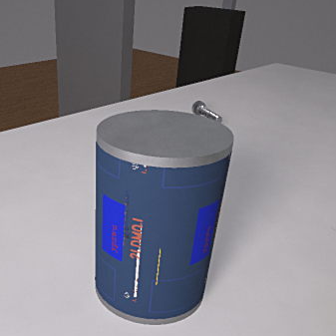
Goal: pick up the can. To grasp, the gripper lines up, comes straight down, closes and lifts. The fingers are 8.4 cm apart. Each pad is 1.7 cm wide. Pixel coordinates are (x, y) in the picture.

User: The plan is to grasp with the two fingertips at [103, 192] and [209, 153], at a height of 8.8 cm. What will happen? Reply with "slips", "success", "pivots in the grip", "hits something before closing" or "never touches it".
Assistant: success
